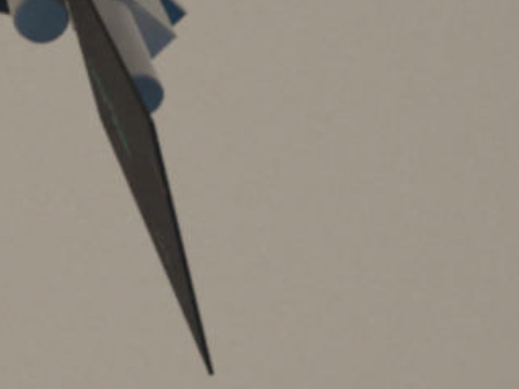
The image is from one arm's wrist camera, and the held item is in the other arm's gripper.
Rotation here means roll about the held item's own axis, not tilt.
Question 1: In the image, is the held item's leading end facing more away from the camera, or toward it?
toward

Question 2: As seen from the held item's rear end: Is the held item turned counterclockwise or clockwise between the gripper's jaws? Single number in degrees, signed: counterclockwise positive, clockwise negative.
+32

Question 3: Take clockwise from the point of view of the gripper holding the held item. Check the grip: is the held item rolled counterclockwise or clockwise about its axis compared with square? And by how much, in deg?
counterclockwise, 32°

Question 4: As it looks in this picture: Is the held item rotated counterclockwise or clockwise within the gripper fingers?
clockwise

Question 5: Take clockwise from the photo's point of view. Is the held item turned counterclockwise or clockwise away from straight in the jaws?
clockwise
